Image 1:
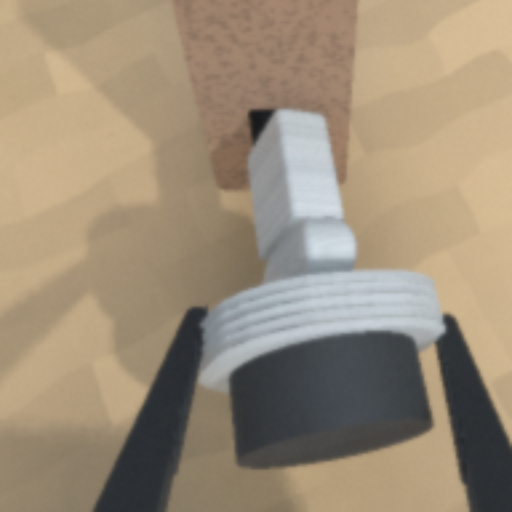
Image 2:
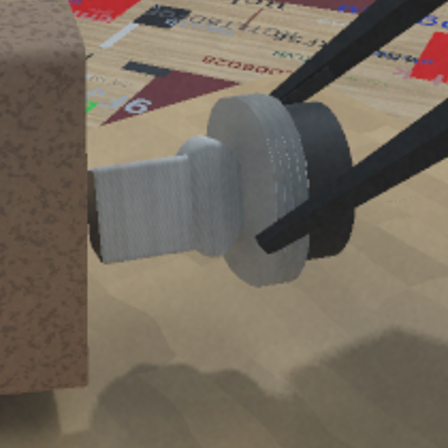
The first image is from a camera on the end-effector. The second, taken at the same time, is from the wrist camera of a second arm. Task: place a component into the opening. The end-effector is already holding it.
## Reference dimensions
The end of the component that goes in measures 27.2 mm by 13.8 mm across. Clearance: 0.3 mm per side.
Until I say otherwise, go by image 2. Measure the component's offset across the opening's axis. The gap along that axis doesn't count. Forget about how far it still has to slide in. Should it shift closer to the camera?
No
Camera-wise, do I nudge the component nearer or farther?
farther
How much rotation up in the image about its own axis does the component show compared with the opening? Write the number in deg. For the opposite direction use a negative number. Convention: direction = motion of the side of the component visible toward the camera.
20
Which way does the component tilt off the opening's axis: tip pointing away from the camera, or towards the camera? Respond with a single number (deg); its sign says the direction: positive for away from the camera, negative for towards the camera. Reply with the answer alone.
-6
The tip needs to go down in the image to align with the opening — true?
yes
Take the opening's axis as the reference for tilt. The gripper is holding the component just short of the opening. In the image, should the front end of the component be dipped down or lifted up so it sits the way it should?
up
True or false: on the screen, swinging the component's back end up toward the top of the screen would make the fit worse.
True
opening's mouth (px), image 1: [278, 132]
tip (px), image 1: [286, 134]
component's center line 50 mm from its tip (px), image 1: [319, 344]
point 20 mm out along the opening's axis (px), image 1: [279, 206]
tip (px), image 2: [92, 213]
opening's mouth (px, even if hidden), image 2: [77, 244]
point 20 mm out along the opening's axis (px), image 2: [147, 238]
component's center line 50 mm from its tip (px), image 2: [260, 188]
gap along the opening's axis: 0.005 m
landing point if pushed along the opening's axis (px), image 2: [76, 214]
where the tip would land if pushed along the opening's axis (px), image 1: [285, 118]
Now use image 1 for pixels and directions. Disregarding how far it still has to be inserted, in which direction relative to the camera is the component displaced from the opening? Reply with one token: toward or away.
toward
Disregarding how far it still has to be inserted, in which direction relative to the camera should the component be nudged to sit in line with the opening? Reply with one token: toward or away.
away
